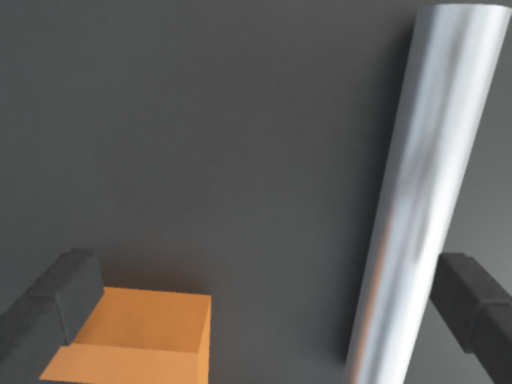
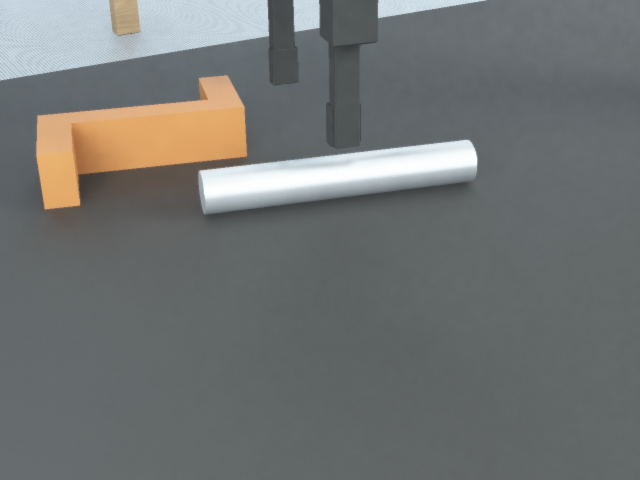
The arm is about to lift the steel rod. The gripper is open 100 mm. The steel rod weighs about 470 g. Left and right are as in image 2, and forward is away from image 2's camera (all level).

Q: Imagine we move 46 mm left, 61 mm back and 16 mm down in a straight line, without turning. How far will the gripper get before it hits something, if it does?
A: About 30 mm
